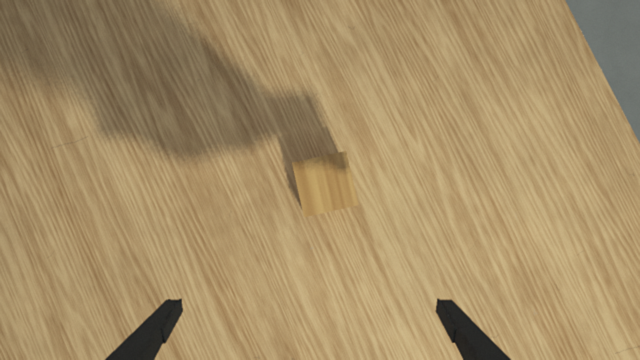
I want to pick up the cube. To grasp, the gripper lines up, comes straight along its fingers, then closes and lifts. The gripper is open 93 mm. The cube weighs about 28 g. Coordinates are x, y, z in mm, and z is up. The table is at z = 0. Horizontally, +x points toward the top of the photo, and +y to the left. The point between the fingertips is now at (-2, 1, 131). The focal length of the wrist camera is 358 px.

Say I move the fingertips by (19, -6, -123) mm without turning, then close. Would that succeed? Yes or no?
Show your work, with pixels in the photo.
Open fingertips: (254, 228) and (384, 228)
Their height above the table: 8 mm
Way in: clear.
Between the pads: nothing. They close 7 mm to the side of it.
Answer: No

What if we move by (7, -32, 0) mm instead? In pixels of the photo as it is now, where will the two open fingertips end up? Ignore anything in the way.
(271, 283) and (521, 283)

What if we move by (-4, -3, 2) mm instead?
(188, 317) and (446, 317)
